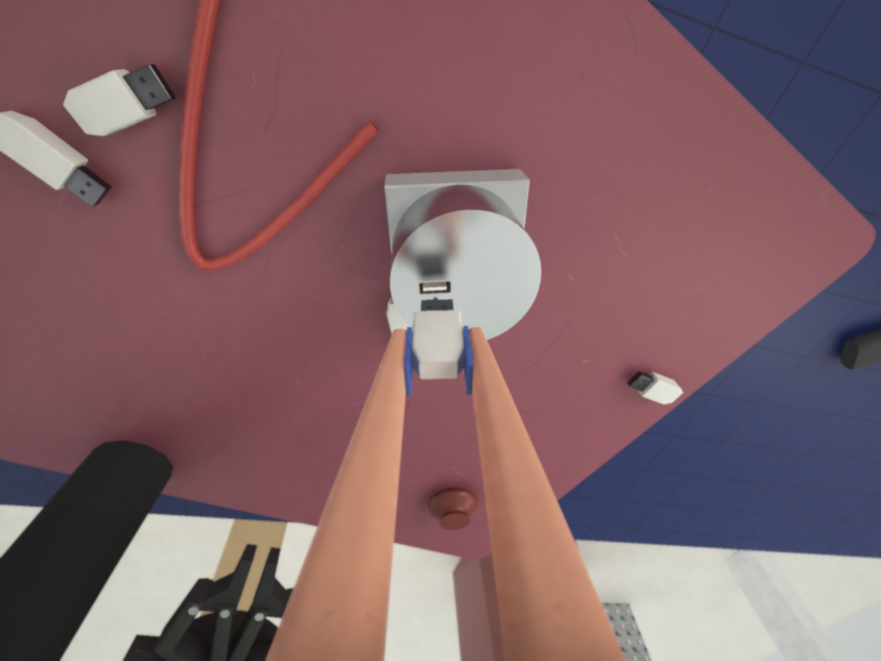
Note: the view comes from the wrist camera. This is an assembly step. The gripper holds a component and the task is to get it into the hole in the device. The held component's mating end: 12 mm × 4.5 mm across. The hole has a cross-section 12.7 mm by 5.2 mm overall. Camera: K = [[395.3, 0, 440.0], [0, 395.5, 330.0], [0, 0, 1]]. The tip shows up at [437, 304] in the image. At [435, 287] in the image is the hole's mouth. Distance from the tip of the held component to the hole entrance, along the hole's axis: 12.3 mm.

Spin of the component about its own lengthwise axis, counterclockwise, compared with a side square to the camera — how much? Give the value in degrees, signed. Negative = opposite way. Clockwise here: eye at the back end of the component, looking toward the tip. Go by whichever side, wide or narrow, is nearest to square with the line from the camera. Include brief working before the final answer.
Across its tip, its midline runs from [421, 304] to [452, 304]
Square to the camera, that would run from [421, 304] to [452, 304]
So it's rolled about 0°
Answer: 0

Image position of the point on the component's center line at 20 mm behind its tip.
[437, 334]

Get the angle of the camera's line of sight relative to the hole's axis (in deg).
30 degrees

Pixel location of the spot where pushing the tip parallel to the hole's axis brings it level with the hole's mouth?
[435, 288]

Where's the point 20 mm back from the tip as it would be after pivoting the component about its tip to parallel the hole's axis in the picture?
[441, 335]
